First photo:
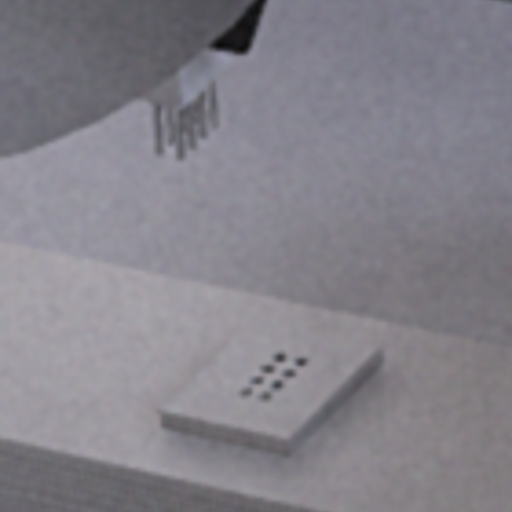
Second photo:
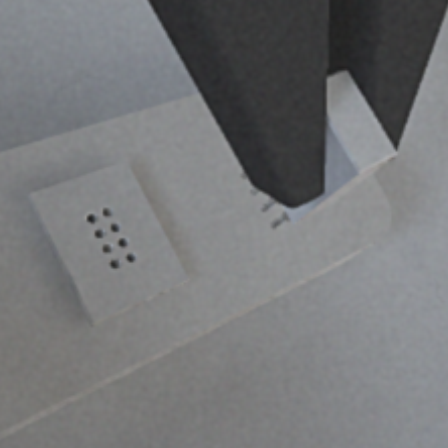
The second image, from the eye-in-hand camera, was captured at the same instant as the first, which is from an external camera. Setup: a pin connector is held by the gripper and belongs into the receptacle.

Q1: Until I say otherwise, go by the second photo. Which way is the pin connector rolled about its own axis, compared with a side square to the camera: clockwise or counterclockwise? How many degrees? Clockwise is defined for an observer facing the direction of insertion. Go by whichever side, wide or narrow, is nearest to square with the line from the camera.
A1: 13° clockwise

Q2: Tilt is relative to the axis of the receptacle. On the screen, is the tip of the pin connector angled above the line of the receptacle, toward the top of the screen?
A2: Yes

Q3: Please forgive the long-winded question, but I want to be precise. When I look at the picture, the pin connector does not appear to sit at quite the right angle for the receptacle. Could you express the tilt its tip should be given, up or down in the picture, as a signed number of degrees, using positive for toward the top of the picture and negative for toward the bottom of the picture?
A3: -2°

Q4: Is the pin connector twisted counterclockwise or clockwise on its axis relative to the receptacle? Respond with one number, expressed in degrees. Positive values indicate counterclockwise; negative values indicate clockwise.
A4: 3

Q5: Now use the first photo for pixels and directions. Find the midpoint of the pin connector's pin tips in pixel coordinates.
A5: (186, 140)

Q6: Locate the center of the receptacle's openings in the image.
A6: (272, 376)

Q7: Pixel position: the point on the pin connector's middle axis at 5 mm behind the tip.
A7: (183, 98)

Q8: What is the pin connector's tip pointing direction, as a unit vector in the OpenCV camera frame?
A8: [0.00, 0.83, 0.55]

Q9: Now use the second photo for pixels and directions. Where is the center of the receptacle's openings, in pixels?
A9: (111, 237)

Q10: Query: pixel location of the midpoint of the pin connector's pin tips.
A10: (266, 196)

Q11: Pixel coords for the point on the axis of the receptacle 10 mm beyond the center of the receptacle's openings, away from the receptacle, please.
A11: (130, 212)

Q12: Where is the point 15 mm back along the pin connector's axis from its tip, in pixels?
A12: (317, 151)

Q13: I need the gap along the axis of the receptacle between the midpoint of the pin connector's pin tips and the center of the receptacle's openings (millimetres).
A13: 23

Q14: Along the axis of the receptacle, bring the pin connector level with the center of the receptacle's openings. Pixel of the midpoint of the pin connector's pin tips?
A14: (205, 252)

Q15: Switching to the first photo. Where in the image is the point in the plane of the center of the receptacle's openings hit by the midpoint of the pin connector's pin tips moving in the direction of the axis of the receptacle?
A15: (208, 321)
